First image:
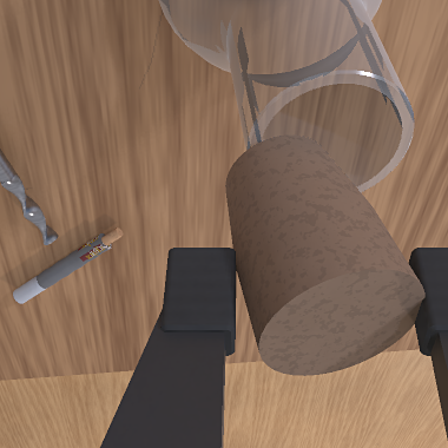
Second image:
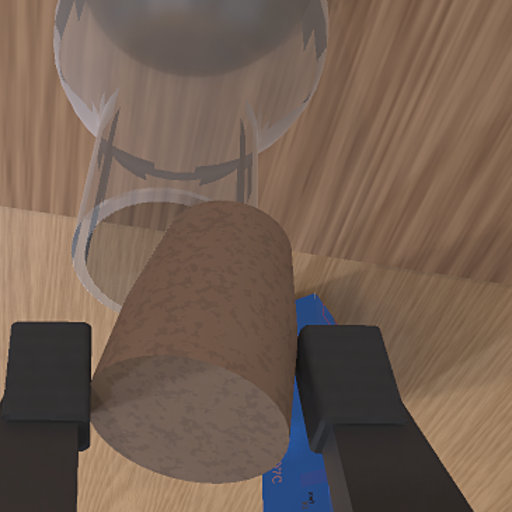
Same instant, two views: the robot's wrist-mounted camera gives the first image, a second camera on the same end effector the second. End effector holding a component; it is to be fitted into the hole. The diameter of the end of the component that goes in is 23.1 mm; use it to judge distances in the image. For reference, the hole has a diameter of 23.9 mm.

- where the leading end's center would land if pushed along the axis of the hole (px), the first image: (276, 172)
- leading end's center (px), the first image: (277, 177)
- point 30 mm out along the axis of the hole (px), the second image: (143, 428)
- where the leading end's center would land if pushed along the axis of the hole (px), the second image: (227, 244)
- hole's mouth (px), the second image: (162, 263)
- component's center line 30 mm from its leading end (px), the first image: (339, 319)
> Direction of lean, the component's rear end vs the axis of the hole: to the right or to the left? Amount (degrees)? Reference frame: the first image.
right, 7.6°
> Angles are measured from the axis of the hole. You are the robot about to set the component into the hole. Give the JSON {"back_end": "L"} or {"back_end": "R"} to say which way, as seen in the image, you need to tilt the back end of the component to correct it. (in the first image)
{"back_end": "L"}
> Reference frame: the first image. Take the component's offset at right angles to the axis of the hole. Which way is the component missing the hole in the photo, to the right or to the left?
It's missing it to the left.
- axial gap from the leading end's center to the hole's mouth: 1.4 mm
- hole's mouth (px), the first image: (331, 144)
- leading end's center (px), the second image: (227, 250)
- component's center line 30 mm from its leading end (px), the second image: (186, 415)
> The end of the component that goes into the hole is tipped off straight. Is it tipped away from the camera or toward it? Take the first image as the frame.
toward
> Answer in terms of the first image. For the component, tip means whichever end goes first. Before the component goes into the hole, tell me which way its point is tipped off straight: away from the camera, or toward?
Toward
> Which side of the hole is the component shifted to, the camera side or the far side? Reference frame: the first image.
The far side, 2.6 mm.
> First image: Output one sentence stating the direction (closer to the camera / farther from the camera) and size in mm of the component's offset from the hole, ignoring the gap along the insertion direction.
The component is 2.6 mm farther from the camera.
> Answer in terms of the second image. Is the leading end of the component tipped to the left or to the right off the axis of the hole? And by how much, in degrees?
right, 7.9°
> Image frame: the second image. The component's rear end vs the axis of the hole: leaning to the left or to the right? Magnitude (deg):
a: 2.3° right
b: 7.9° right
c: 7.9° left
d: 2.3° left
c
